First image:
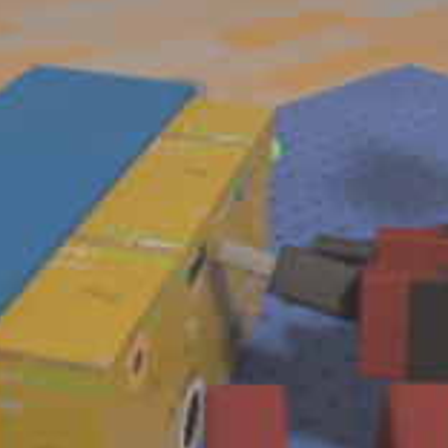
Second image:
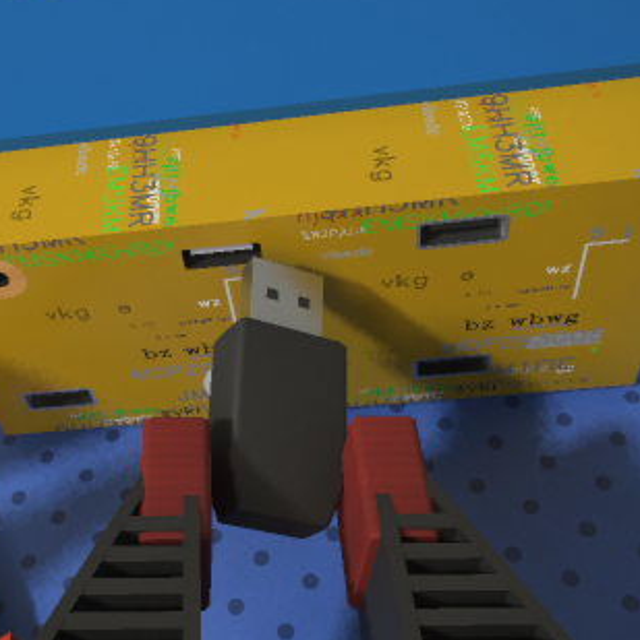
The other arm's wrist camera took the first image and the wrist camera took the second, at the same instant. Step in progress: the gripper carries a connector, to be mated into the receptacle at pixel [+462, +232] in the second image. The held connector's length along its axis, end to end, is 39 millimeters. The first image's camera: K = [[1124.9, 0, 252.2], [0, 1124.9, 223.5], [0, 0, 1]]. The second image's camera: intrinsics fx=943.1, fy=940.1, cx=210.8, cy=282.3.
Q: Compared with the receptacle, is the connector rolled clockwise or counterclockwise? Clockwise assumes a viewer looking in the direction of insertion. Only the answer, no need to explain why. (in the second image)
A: Clockwise
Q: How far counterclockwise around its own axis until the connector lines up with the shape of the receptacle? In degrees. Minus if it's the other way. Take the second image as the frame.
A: 33
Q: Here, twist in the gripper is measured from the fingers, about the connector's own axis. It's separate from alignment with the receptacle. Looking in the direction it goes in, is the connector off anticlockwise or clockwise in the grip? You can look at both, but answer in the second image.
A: clockwise
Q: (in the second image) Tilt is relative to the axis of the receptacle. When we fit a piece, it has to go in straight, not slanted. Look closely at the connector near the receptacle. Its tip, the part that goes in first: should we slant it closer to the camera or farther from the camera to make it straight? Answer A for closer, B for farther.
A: B
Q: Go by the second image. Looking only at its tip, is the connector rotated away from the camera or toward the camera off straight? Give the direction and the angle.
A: Toward the camera, 8°
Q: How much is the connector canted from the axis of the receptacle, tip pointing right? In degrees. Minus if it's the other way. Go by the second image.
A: 6
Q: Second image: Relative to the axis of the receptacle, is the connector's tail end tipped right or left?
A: Left
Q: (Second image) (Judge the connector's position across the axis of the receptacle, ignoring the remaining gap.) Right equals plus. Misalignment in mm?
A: -27.4 mm
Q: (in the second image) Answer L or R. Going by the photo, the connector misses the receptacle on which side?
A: L
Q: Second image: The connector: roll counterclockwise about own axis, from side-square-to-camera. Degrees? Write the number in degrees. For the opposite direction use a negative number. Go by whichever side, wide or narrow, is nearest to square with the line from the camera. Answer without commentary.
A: -26
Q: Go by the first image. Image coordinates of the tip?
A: (224, 252)
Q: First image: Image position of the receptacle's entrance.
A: (241, 190)
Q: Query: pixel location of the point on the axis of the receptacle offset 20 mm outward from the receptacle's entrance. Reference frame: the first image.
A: (330, 203)
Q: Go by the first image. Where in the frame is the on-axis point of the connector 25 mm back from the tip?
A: (342, 292)
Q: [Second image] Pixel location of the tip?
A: (282, 272)
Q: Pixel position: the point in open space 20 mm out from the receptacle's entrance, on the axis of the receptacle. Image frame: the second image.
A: (486, 340)
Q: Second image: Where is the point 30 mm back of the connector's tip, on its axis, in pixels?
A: (275, 459)
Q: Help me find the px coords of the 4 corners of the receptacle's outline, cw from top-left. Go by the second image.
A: (420, 225), (506, 216), (503, 238), (420, 246)
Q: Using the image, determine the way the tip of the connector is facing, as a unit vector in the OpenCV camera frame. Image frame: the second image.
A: [0.07, -0.87, 0.50]
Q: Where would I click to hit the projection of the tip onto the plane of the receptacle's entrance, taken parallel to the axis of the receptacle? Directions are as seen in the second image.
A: (281, 256)
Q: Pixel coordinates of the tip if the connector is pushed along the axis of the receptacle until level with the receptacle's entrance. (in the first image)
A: (209, 249)
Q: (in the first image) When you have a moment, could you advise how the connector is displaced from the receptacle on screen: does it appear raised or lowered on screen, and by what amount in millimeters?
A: Lowered, 13.3 mm
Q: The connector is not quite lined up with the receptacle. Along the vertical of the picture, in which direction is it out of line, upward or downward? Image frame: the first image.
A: Downward
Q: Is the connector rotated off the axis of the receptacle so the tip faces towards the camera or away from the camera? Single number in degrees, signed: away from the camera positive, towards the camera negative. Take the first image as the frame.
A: 1
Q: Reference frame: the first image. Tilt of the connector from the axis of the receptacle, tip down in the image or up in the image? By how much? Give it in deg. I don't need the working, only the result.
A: Up, 10°
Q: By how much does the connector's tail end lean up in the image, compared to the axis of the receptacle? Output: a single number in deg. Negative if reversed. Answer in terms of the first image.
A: -10
